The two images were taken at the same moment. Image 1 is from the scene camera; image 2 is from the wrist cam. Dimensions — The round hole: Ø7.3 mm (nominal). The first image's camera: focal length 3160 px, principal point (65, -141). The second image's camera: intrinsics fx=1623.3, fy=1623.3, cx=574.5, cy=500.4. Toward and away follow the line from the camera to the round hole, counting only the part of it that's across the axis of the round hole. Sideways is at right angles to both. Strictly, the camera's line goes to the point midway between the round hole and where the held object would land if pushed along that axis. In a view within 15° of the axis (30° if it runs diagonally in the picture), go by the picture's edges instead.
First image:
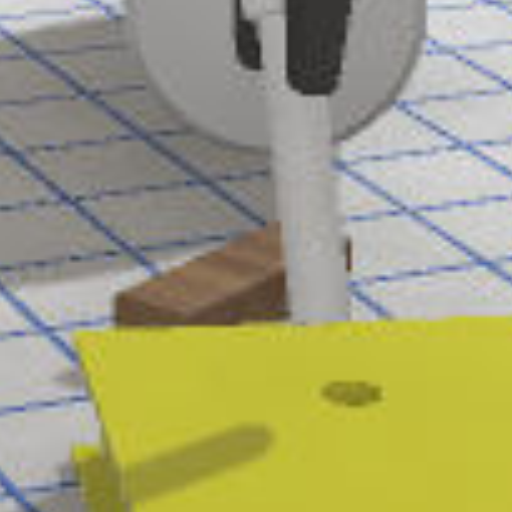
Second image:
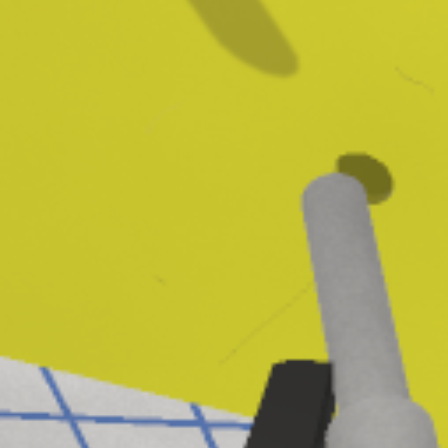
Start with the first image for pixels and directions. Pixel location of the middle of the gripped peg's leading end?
(322, 323)
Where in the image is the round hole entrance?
(351, 393)
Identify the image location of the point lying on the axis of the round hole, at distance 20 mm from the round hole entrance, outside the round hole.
(357, 232)
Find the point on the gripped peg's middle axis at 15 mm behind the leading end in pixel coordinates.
(307, 194)
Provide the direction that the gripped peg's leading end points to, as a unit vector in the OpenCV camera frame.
[0.10, 0.98, -0.17]
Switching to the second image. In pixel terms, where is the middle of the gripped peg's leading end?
(333, 200)
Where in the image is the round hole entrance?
(362, 179)
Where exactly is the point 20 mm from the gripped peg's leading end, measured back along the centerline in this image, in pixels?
(357, 320)
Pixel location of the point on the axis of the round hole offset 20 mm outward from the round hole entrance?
(308, 292)
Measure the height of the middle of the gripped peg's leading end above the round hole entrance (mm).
9
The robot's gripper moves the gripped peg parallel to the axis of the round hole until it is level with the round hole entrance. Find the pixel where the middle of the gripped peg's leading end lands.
(358, 150)
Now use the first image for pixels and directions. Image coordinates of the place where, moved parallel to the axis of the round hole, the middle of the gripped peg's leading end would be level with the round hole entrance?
(319, 396)
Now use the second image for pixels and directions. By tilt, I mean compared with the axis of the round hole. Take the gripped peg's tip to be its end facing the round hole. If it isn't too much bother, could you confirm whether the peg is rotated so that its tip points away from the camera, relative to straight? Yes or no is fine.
Yes
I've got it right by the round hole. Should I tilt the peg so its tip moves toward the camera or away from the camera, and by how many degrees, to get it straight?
Tip toward the camera, 11.8°
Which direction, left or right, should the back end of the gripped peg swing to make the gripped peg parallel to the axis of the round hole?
Left
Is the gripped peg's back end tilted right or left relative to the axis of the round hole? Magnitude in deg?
21.6° right
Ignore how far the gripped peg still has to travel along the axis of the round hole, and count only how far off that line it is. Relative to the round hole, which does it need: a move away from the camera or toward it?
away
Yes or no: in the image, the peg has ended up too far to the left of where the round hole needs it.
Yes
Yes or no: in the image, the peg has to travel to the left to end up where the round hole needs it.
No
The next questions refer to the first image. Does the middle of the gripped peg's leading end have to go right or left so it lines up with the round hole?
Right
